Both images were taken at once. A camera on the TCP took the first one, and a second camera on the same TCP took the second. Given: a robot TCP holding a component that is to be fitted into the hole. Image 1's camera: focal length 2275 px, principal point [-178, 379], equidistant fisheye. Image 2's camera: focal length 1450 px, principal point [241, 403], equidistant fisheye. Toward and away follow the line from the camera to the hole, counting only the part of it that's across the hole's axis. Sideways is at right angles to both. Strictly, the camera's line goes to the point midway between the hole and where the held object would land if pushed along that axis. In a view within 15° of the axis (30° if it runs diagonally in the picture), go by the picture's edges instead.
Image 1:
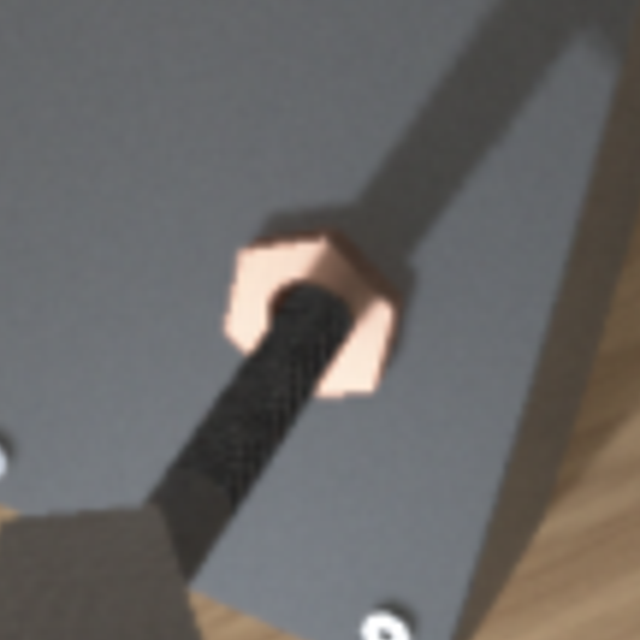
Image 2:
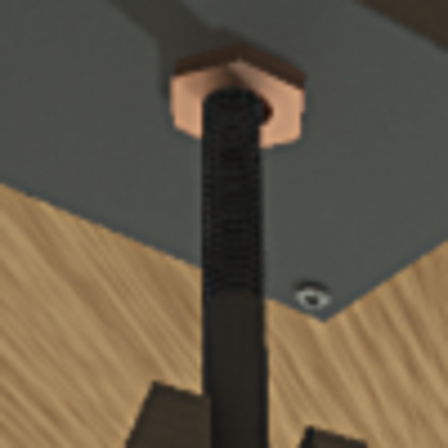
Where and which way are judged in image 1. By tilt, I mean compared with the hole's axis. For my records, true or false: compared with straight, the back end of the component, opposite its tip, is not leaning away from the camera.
False
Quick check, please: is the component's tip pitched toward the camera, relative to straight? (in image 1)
Yes
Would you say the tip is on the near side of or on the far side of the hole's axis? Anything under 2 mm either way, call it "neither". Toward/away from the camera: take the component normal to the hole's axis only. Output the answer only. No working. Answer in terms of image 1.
neither
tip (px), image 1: [320, 315]
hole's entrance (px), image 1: [307, 320]
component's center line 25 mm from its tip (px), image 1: [182, 519]
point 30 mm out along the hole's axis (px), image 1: [132, 521]
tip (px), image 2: [231, 102]
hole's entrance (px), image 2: [237, 109]
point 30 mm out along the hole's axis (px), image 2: [197, 374]
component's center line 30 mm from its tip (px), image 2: [235, 378]
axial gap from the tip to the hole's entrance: 0.5 mm
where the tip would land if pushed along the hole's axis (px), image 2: [232, 98]
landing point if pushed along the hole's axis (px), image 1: [323, 312]
